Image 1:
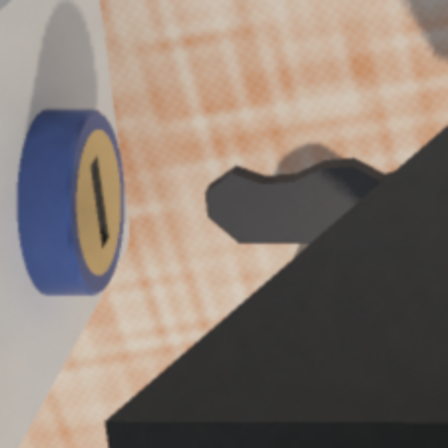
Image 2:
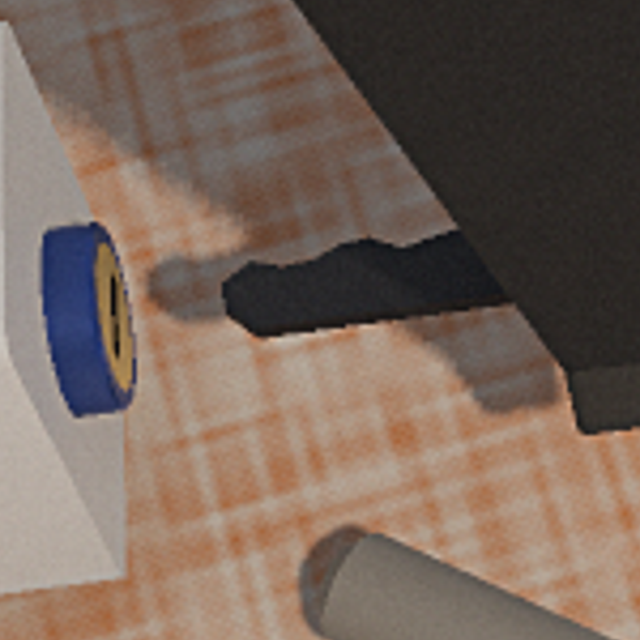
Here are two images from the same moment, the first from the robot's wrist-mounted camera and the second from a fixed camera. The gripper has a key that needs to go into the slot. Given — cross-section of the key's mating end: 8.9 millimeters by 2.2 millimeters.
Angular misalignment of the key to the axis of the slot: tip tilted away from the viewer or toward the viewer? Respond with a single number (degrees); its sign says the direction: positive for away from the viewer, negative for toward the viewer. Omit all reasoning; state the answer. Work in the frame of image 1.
0
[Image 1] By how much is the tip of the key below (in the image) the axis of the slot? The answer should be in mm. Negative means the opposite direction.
-0.2
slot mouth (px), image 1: (99, 202)
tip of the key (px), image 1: (208, 200)
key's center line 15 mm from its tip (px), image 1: (353, 200)
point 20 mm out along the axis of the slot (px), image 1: (294, 202)
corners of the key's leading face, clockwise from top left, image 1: (208, 184), (211, 207), (207, 217), (204, 193)
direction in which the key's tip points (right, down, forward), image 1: [-1.00, 0.00, -0.01]
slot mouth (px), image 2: (114, 316)
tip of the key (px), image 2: (225, 300)
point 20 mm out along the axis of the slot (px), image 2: (312, 289)
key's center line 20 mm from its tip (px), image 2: (423, 272)
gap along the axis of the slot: 11.1 mm
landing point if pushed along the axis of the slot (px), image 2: (114, 314)
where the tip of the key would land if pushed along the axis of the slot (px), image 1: (99, 200)
